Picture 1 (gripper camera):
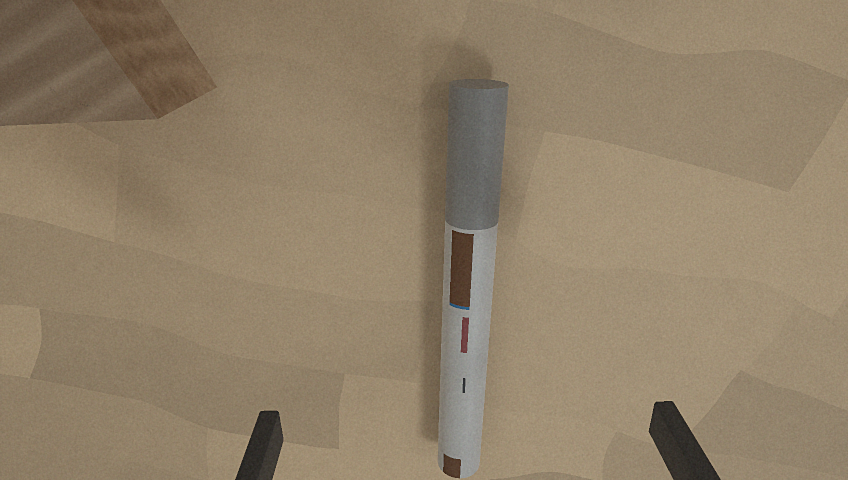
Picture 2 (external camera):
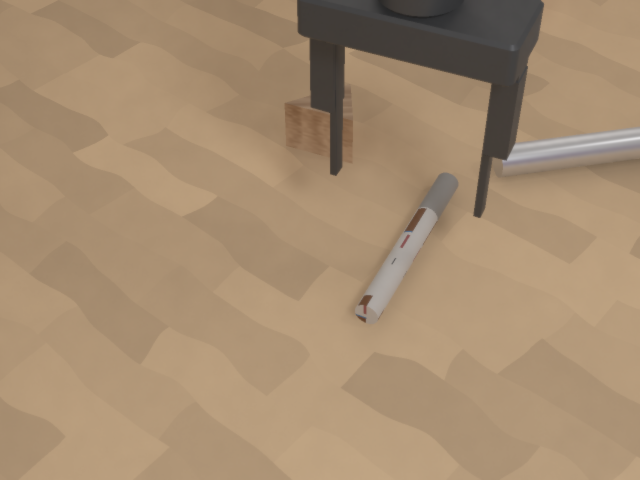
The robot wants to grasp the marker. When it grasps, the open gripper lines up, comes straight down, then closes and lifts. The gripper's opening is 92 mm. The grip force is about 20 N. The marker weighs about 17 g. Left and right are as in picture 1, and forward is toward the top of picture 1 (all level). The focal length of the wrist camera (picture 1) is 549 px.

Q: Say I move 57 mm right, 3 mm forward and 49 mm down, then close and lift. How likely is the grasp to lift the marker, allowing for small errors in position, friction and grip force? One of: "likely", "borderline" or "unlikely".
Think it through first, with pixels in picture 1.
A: Open fingertips: (489, 307) and (769, 301)
Their height above the table: 8 mm
Way in: a finger hits the marker at (477, 308).
Answer: unlikely

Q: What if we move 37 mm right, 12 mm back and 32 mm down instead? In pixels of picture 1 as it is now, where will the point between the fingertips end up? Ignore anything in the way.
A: (575, 375)

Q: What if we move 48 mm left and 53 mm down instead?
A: (309, 308)

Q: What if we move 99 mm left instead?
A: (65, 425)

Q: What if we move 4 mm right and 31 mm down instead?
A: (471, 346)

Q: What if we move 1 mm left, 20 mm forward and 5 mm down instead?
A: (462, 342)

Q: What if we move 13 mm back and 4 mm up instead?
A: (466, 473)
